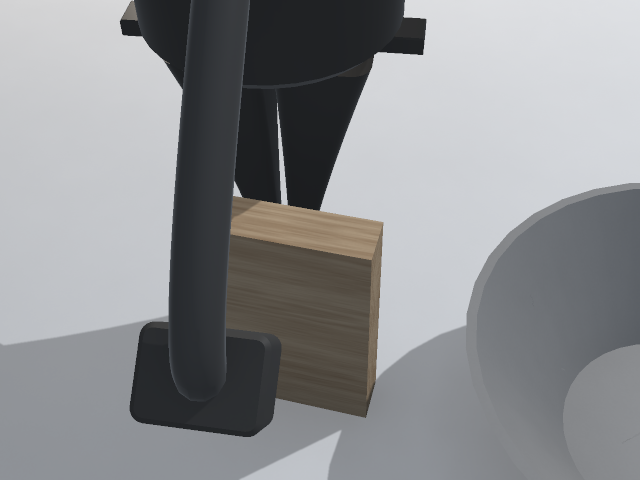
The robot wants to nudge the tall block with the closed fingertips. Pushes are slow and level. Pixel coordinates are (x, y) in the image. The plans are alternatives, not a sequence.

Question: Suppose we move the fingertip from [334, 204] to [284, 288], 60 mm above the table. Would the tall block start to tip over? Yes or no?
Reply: Yes

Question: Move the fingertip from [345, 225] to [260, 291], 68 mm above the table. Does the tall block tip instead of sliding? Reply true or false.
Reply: true
